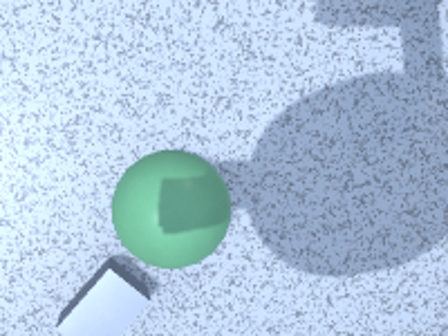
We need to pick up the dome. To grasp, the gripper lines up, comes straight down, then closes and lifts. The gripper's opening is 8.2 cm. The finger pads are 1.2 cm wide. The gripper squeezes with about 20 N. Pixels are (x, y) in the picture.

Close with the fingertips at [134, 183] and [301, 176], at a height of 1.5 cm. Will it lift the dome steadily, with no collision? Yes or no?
No
